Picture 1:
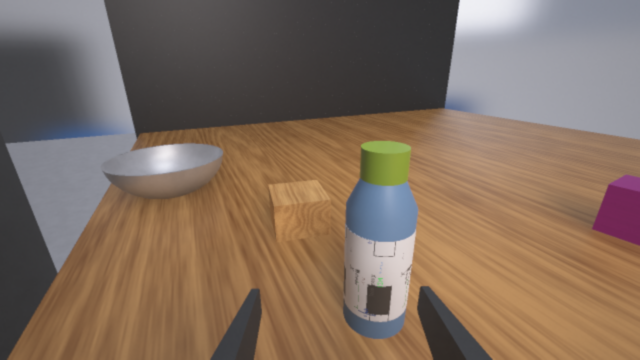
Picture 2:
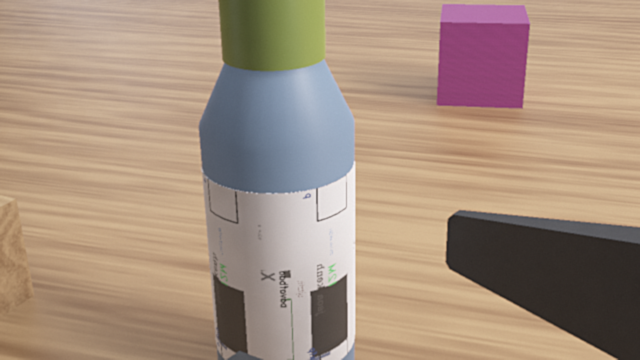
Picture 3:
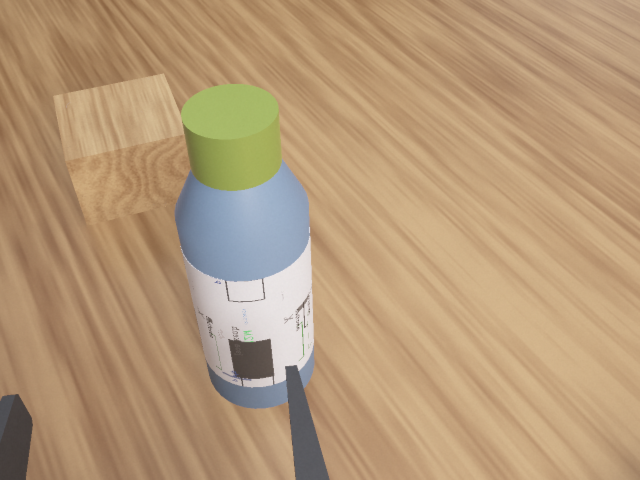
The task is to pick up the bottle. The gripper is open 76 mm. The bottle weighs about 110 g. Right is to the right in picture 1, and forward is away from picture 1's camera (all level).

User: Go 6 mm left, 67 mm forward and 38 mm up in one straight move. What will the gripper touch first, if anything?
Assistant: The bottle
